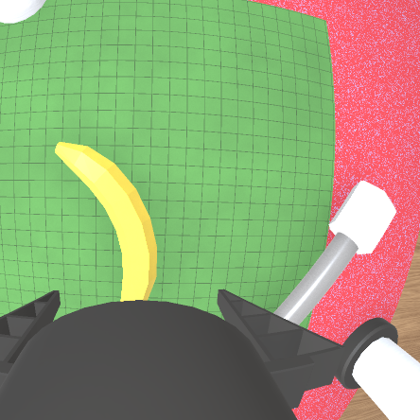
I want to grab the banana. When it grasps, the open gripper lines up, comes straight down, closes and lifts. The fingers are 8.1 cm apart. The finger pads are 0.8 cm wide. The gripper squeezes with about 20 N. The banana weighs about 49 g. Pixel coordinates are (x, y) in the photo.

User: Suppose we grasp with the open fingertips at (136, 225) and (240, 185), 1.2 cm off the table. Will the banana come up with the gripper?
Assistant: No
